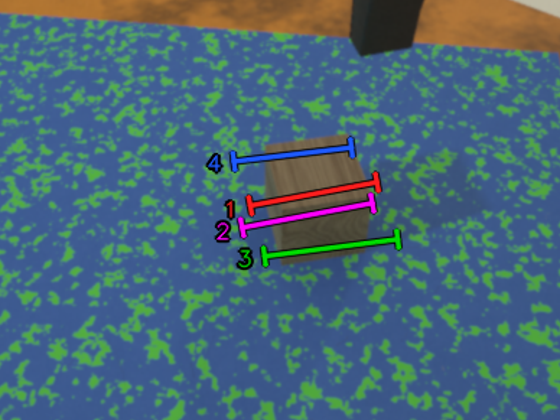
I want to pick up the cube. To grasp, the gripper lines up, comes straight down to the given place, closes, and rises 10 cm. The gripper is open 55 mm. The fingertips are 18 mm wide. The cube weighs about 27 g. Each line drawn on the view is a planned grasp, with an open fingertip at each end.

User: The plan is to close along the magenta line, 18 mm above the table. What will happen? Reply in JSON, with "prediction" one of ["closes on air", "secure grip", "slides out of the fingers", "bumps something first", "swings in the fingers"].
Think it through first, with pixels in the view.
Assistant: Open fingertips: [242, 227] and [372, 203]
Way in: clear.
The fingers overlap it by 17 mm from their tips.
Width at the pads: 35 mm
Once gripped, the pads press on it head-on.
Weight: about 27 g
Center of mass: [314, 199], 9 mm horizontally from the middle of where it's gripped
The pads can hold that.
Answer: {"prediction": "secure grip"}
